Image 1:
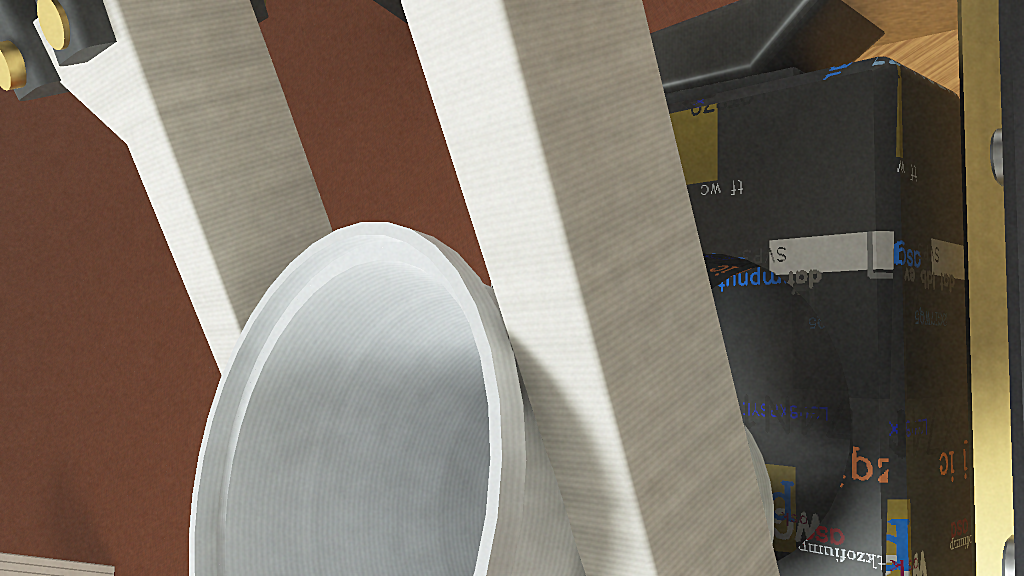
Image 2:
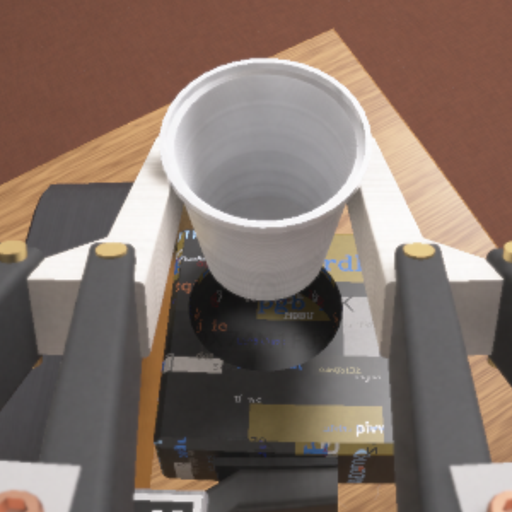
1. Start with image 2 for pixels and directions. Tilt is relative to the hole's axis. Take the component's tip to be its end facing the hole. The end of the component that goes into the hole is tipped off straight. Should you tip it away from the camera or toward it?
toward
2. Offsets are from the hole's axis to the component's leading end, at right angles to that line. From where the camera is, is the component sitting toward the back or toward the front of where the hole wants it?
back
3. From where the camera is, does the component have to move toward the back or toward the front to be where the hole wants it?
front
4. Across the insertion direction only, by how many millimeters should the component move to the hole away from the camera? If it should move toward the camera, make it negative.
-10.0 mm
